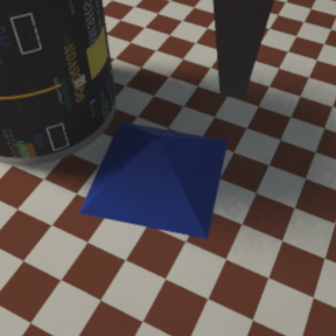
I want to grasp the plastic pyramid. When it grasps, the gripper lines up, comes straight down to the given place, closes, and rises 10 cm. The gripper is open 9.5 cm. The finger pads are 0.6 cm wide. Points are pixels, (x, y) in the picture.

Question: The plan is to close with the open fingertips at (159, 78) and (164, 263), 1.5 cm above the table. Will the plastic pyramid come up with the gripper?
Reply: No.
